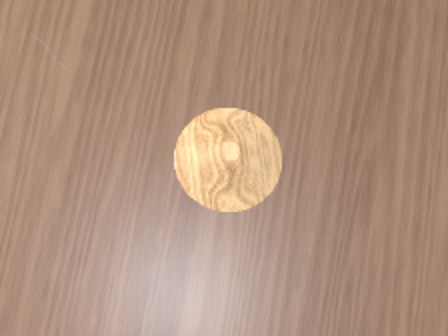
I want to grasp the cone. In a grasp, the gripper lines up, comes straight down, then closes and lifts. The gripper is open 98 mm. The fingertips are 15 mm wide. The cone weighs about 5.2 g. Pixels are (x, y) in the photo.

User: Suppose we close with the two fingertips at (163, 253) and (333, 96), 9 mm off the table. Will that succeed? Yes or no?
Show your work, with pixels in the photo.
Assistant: Way in: clear.
The fingers overlap it by 4 mm from their tips.
They meet a corner or a slope.
That's too steep for friction to hold.
Answer: No
